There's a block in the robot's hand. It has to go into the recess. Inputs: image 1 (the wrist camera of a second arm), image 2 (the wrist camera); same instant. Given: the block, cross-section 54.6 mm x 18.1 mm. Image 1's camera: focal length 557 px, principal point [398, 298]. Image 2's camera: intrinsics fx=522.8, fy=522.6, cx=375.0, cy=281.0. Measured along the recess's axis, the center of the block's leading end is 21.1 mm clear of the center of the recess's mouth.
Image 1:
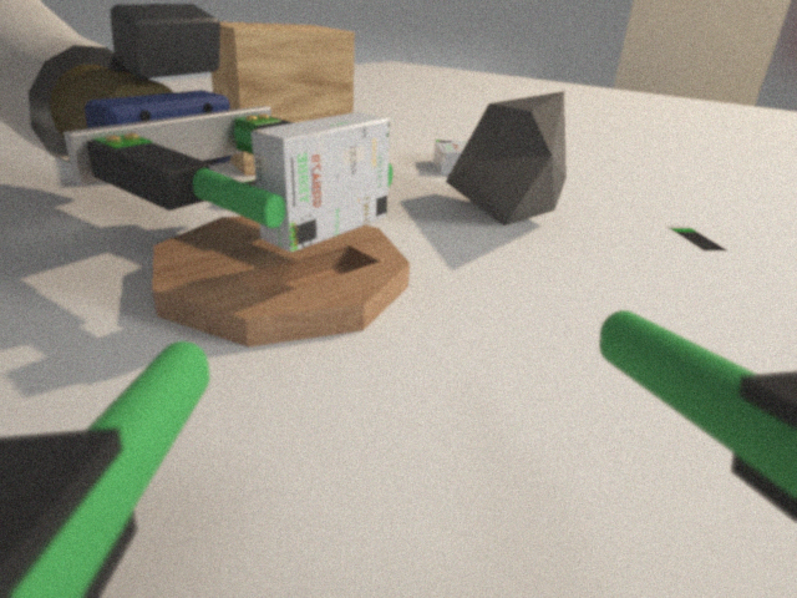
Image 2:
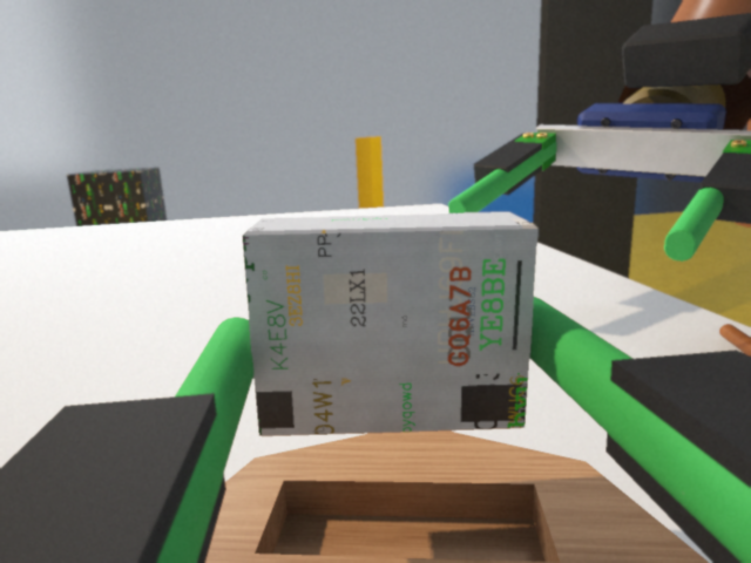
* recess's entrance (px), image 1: [312, 269]
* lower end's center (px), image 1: [327, 228]
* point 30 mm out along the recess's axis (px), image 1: [311, 204]
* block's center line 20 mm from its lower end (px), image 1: [326, 181]
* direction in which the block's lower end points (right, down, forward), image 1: [-0.04, 0.87, 0.49]
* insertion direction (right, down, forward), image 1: [-0.06, 0.88, 0.47]
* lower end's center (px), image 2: [390, 412]
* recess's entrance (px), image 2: [404, 516]
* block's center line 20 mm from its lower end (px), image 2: [389, 327]
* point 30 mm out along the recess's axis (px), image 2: [400, 391]
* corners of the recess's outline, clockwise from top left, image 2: [283, 480], [534, 483], [560, 562], [254, 553]
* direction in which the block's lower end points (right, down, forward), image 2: [0.02, 0.96, 0.27]
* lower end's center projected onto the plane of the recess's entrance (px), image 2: [393, 493]
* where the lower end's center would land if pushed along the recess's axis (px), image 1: [327, 273]

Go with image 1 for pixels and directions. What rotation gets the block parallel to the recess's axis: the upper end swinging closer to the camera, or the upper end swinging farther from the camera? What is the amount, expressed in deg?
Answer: 1° farther

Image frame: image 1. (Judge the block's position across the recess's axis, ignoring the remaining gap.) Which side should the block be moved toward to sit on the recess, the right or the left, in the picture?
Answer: left

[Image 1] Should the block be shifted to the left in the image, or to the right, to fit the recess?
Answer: It should be shifted to the left.

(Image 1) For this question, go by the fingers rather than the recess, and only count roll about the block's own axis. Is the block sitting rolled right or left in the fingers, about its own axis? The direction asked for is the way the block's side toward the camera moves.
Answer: left

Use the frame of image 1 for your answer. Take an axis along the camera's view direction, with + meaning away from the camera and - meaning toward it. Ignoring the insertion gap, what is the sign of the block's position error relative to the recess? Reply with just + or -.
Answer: -

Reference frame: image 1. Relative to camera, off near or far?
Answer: Near

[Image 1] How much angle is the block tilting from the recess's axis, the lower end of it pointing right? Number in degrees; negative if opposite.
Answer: 1

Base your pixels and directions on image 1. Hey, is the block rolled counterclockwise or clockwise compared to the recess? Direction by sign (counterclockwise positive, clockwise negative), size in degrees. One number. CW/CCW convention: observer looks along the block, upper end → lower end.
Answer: 6

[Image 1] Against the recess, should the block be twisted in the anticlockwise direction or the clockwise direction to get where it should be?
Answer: clockwise
